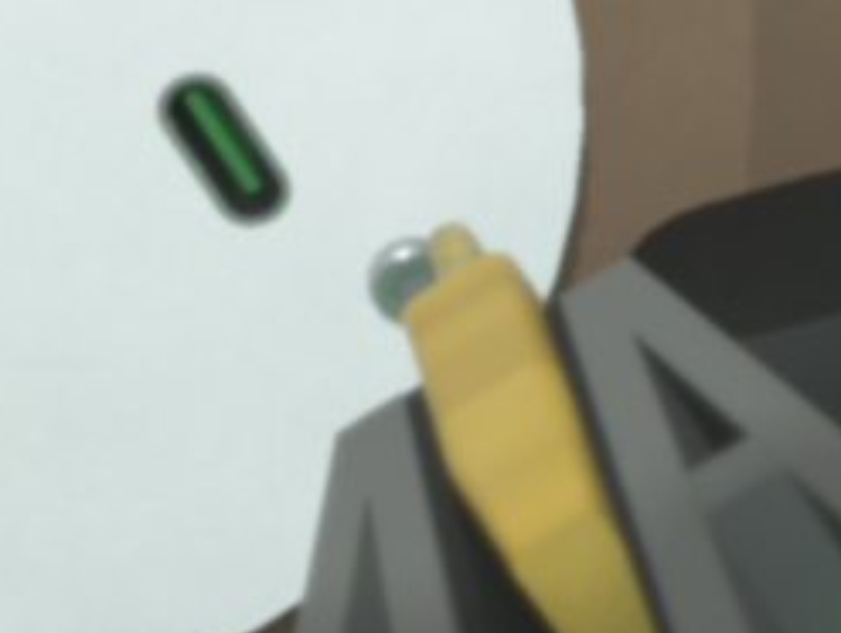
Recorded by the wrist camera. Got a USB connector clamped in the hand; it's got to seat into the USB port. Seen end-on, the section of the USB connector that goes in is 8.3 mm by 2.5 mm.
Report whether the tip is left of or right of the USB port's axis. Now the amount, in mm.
11 mm right
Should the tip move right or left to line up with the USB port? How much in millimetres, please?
11 mm left
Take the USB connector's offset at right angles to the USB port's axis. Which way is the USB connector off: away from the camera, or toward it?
away
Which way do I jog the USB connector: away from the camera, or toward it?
toward
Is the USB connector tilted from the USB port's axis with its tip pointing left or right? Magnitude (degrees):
1° left
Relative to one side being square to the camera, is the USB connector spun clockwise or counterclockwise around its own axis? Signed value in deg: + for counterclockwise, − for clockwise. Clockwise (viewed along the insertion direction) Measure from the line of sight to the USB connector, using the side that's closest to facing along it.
13
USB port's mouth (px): [224, 150]
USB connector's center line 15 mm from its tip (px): [541, 449]
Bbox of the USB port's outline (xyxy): [166, 82, 281, 217]
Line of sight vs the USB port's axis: 29°
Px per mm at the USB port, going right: 19.2
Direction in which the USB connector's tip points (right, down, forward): [-0.16, -0.31, 0.94]
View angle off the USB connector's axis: 34°
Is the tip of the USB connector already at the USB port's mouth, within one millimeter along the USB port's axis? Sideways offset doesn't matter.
No
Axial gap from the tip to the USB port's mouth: 4 mm
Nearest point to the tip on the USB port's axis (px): [230, 184]
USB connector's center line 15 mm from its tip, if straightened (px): [532, 448]
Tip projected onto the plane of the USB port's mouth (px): [466, 244]
